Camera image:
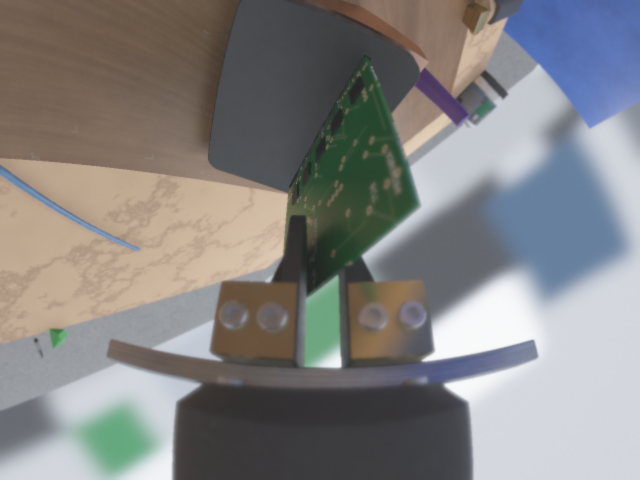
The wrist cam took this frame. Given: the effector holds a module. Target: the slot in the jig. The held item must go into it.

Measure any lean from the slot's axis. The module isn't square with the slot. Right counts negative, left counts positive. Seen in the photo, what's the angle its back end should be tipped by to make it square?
7°
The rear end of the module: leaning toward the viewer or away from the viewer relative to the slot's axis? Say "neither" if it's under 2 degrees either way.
neither
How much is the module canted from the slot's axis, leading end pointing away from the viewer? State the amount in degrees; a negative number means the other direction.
1
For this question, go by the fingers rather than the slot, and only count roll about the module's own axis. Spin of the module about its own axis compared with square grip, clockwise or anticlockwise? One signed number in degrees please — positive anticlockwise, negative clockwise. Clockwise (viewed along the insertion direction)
-24
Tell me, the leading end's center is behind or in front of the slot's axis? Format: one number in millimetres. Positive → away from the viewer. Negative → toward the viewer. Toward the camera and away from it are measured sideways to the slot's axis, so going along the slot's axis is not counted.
-0.2
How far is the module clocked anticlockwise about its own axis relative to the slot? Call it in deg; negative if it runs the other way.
0
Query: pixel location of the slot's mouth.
(320, 134)
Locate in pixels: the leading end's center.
(319, 136)
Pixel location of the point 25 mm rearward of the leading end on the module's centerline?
(319, 178)
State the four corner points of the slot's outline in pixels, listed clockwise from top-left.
(363, 56), (370, 60), (293, 188), (289, 186)
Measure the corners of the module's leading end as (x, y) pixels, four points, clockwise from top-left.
(361, 60), (365, 62), (292, 191), (289, 190)
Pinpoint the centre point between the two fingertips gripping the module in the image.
(322, 224)
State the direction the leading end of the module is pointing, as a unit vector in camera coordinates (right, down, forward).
[-0.01, -0.86, 0.52]
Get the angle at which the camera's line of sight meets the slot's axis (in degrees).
37
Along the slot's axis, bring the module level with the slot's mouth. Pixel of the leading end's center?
(320, 133)
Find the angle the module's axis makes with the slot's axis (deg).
7
